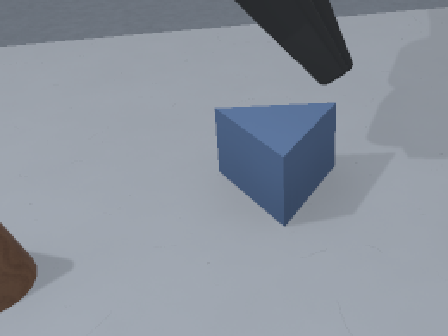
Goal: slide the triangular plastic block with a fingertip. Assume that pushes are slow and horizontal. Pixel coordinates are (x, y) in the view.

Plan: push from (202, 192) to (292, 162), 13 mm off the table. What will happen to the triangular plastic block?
It slides along with almost no turn.
